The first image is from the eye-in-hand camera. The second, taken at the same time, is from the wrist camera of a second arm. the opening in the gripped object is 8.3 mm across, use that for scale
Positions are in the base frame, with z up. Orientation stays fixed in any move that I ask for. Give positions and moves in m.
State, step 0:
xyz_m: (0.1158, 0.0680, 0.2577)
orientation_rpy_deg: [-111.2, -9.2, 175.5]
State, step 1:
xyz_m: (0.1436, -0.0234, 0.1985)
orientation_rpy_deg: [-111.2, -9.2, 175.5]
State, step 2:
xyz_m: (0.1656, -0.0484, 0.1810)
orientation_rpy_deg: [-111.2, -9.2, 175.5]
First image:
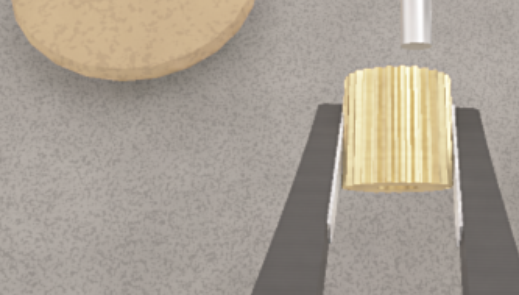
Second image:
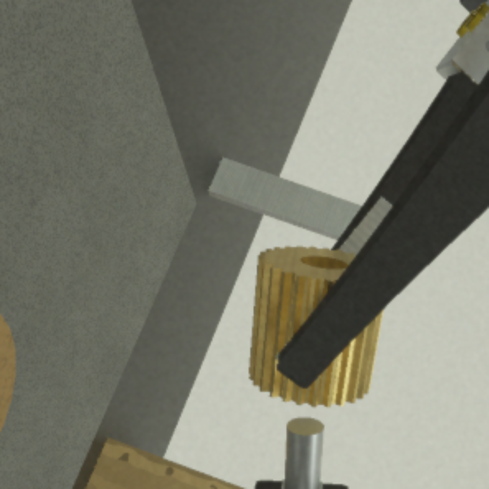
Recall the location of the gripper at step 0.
(0.1158, 0.0680, 0.2577)
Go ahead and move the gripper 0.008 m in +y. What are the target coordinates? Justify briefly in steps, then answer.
Now at (0.1656, -0.0484, 0.1810)
Move by (0.0000, 0.0080, 0.0000)
x: 0.1656 + 0.0000 = 0.1656
y: -0.0484 + 0.0080 = -0.0404
z: 0.1810 + 0.0000 = 0.1810
Answer: (0.1656, -0.0404, 0.1810)
